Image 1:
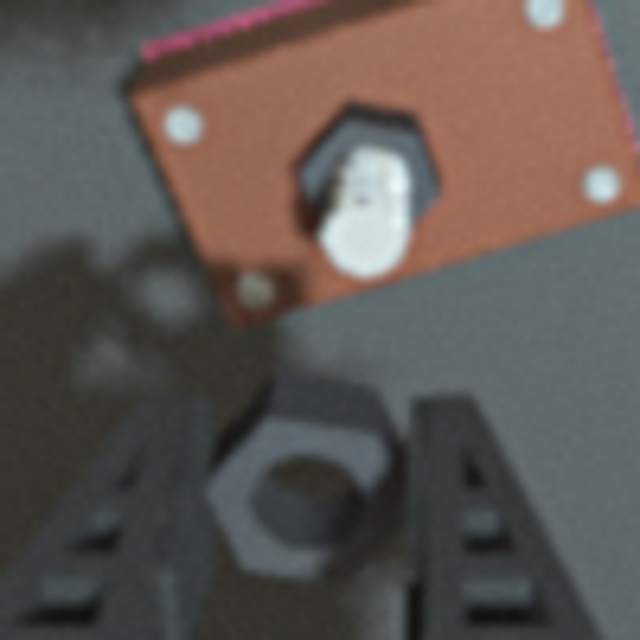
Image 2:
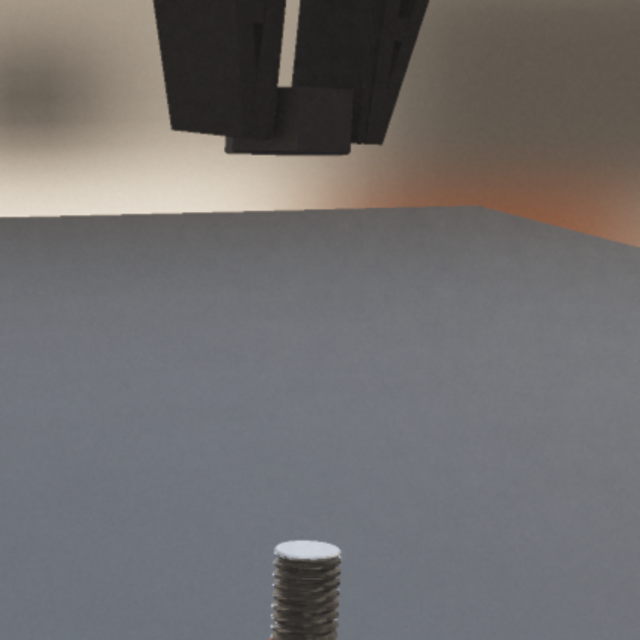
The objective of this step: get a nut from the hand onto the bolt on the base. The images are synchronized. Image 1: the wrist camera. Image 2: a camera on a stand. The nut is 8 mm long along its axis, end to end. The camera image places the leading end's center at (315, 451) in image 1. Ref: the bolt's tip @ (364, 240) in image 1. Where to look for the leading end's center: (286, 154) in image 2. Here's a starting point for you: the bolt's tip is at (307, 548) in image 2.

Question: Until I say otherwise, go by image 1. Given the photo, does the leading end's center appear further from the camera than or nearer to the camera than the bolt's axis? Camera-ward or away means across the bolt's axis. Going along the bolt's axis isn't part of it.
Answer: Nearer
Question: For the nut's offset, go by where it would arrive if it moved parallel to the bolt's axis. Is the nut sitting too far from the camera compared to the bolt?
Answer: No
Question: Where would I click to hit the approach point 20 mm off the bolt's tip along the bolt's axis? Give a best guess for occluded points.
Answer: (357, 318)
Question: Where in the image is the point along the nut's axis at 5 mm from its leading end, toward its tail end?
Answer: (311, 481)
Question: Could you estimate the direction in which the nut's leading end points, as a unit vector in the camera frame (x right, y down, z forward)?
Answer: [0.00, -0.47, 0.88]
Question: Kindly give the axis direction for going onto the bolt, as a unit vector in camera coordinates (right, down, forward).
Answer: [0.00, -0.47, 0.88]
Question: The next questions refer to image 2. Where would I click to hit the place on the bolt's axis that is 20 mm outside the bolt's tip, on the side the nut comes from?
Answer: (313, 411)
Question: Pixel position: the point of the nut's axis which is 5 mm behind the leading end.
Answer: (287, 117)
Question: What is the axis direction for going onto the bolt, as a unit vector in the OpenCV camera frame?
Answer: [-0.02, 0.98, 0.20]
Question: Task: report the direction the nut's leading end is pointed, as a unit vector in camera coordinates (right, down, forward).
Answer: [-0.02, 0.98, 0.20]
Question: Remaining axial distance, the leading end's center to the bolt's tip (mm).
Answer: 55.4 mm
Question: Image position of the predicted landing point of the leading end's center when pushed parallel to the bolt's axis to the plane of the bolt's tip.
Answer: (272, 544)
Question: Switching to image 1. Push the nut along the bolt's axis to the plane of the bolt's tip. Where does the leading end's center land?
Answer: (345, 204)
